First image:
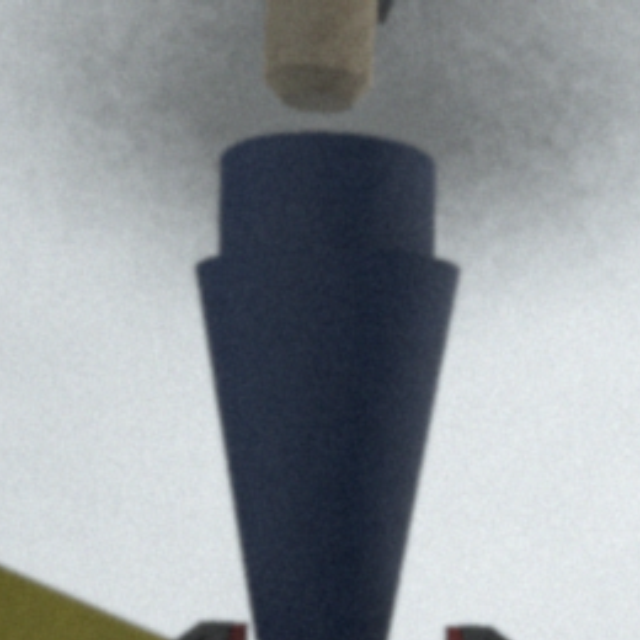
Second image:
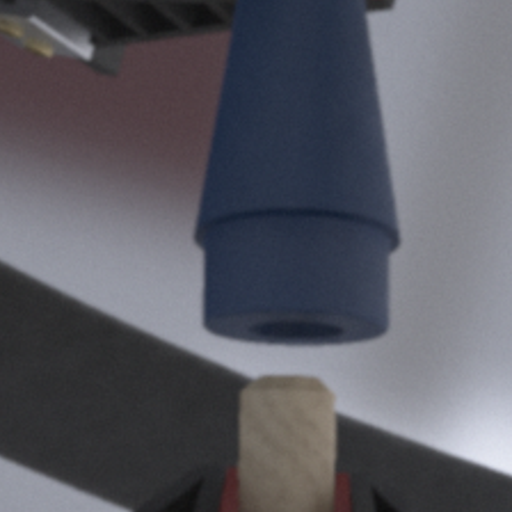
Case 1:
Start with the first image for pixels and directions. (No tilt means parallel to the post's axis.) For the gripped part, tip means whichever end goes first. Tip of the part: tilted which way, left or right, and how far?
2° to the left
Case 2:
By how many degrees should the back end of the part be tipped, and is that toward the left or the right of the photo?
2°, toward the left.
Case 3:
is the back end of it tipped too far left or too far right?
right
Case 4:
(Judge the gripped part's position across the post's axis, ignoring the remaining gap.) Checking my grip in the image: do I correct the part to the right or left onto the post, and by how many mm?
Left, 1.6 mm
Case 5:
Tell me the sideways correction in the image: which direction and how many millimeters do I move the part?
Left, 1.6 mm
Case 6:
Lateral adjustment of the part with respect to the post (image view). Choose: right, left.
Left
